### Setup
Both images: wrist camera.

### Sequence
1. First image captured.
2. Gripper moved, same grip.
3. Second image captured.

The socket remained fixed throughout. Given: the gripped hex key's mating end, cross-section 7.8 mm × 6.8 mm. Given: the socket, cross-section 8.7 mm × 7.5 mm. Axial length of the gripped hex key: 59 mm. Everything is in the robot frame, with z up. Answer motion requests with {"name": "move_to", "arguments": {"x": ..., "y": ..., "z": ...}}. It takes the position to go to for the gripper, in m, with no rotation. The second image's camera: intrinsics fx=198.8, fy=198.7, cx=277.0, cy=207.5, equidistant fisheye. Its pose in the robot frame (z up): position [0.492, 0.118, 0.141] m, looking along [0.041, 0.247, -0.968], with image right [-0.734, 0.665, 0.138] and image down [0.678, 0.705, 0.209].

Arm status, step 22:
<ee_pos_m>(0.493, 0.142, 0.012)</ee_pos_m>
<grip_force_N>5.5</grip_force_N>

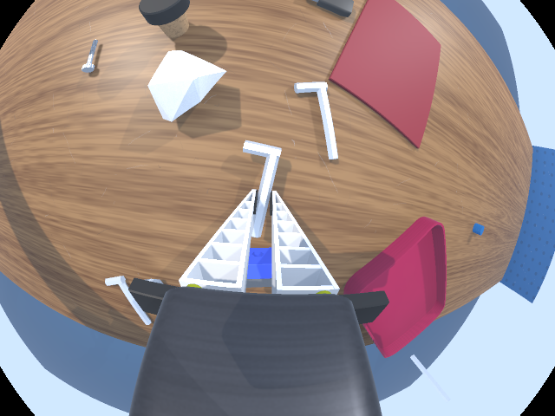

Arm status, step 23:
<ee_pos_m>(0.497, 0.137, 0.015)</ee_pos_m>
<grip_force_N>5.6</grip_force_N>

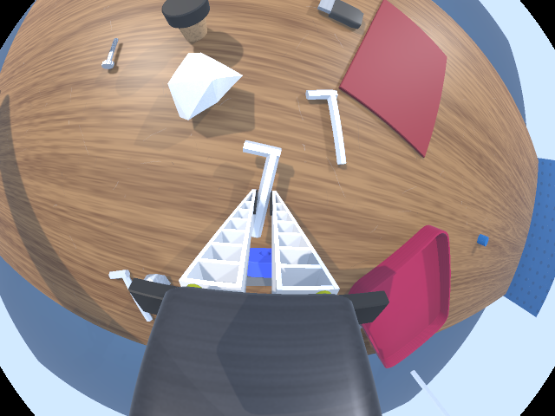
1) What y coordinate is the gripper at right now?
0.137 m
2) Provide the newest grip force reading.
5.6 N
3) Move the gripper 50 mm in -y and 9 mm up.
{"name": "move_to", "arguments": {"x": 0.497, "y": 0.087, "z": 0.024}}
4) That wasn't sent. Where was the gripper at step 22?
(0.493, 0.142, 0.012)
